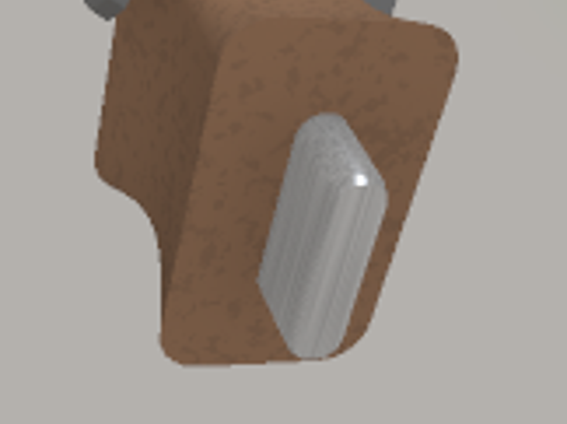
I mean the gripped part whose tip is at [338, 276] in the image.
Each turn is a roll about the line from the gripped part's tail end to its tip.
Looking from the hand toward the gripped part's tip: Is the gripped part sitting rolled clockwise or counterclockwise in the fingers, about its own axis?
clockwise
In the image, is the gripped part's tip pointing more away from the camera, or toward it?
toward
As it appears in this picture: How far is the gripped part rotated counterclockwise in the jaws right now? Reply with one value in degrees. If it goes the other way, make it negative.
28.8
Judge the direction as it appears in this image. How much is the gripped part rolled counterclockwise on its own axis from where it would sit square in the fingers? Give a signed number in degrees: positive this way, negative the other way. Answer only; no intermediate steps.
28.8
